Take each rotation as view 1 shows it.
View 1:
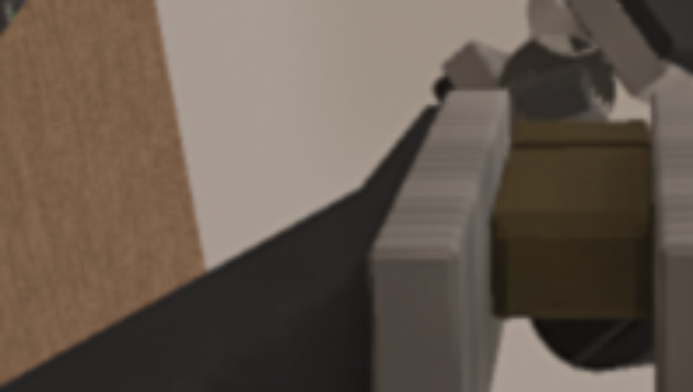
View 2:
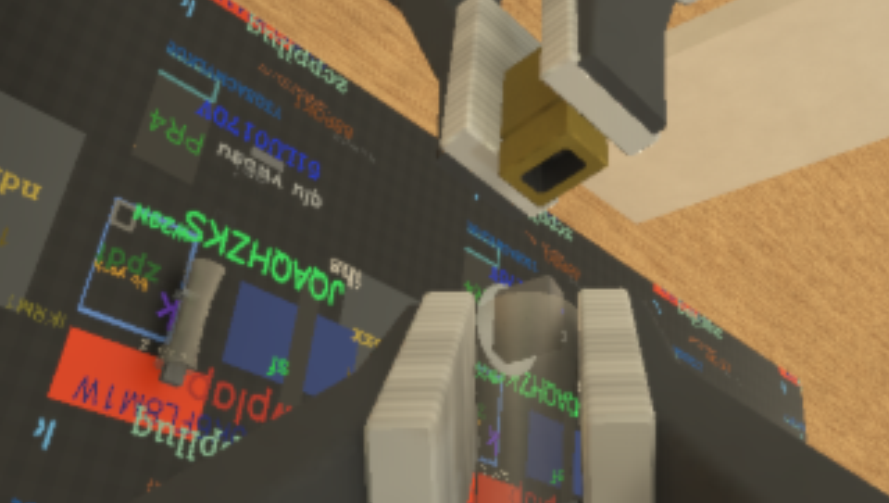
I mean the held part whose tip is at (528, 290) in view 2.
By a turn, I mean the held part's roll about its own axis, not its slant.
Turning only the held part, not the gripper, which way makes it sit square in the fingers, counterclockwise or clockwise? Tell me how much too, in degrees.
Counterclockwise, 23 degrees
